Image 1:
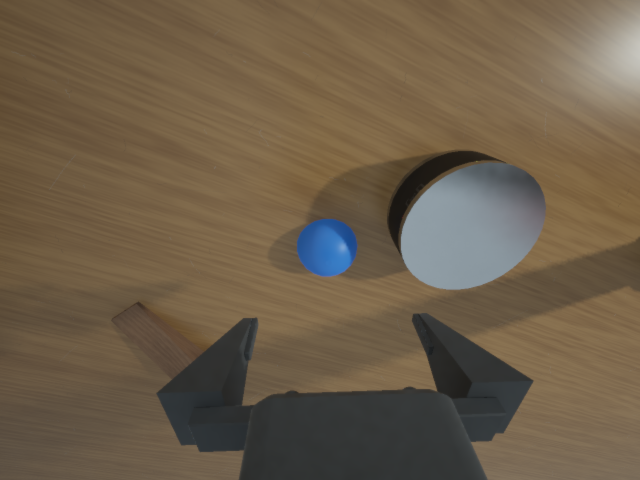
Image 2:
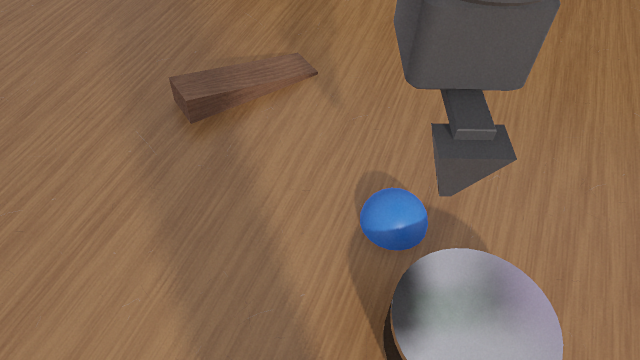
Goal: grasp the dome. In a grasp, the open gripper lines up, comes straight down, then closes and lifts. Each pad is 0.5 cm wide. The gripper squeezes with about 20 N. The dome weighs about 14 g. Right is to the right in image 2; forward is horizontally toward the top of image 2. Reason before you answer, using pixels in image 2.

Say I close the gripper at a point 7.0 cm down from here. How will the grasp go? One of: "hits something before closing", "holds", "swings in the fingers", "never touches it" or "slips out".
Open fingertips: (400, 168) and (415, 260)
Their height above the table: 1.2 cm
Way in: a finger hits the can at (433, 252).
Answer: hits something before closing
